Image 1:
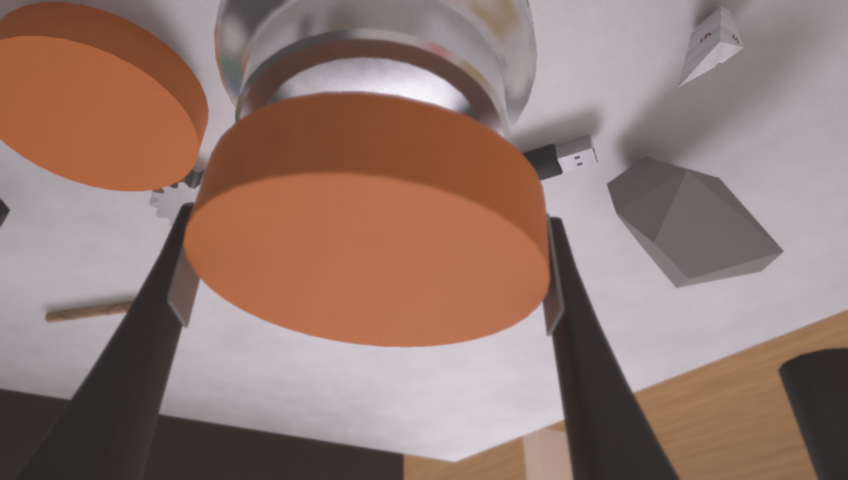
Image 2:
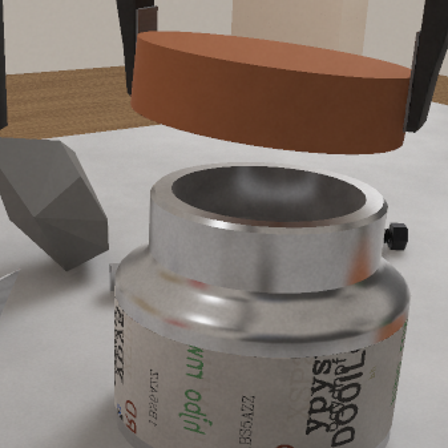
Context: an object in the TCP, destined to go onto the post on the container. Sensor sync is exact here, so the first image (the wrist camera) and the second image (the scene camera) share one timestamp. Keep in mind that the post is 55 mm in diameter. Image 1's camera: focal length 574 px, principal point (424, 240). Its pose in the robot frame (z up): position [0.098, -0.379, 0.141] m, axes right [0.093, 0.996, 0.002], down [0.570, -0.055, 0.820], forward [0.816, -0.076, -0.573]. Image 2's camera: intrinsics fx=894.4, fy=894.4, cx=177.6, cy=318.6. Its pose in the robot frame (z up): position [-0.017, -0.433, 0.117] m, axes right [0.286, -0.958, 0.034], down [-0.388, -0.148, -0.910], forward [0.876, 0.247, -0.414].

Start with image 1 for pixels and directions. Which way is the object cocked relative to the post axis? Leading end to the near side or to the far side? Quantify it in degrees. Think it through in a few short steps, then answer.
If it were straight, the object would be seen about 52° from end-on
It's seen about 57° from end-on
Its back end leans 57 - 52 = 5° to the far side, so its leading end points to the near side
=> 5 degrees to the near side

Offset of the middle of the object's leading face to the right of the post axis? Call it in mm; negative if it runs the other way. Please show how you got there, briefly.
Leading end at (378, 211), post at (373, 149)
Gap along the axis ≈ 16.0 mm
Pushed straight on, it lands at (381, 148)
Its miss has a component of 8.3 px right
Scale that way ≈ 4.94 px/mm
Offset = 8.3 / 4.94 = 1.7 mm
=> 1.7
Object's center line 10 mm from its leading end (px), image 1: (372, 257)
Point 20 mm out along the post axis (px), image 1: (367, 229)
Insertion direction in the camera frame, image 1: [0.00, -0.82, 0.57]
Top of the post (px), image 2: (268, 191)
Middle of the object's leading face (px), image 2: (265, 121)
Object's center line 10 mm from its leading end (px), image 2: (273, 76)
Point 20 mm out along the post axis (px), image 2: (274, 104)
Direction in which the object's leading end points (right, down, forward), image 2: [-0.12, 0.92, 0.38]
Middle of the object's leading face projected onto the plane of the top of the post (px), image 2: (260, 190)

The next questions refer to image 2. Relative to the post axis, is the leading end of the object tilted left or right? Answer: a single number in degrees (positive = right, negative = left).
-5

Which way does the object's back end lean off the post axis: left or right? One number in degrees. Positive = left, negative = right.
-5
